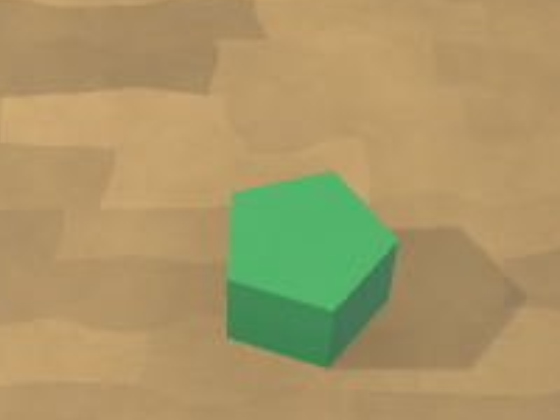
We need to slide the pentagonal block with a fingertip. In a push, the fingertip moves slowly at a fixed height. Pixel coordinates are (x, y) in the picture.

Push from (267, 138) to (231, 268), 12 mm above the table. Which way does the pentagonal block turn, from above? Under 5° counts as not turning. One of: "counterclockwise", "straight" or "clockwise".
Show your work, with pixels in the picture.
In the picture, it goes mostly down.
The center of mass is at (302, 268).
The push's line passes left of the center of mass.
Pushing down, left of the center of mass, turns it counterclockwise.
Answer: counterclockwise
